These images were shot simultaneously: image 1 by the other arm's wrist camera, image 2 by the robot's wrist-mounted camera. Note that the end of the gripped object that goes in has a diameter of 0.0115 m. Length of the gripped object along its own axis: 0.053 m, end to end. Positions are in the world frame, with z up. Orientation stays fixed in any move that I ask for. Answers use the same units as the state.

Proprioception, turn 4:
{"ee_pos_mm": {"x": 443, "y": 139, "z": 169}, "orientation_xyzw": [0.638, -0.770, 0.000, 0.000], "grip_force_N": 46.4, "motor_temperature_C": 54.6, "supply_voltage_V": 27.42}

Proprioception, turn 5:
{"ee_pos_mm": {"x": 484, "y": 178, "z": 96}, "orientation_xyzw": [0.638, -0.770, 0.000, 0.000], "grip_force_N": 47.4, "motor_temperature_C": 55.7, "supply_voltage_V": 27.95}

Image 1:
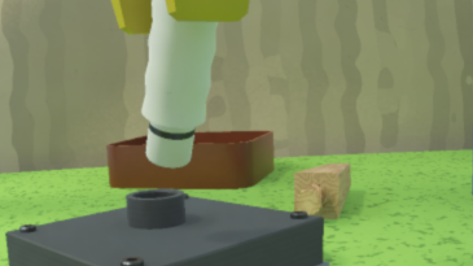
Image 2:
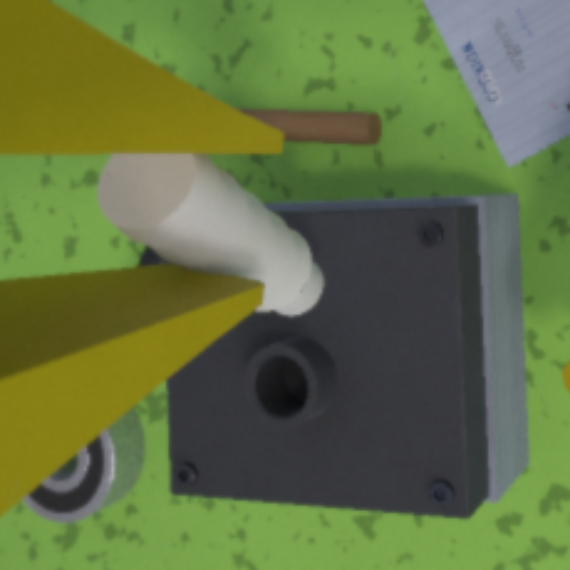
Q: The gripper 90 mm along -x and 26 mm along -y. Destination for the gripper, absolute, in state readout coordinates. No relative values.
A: {"x": 394, "y": 152, "z": 96}

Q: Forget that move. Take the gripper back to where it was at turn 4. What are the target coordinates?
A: {"x": 443, "y": 139, "z": 169}
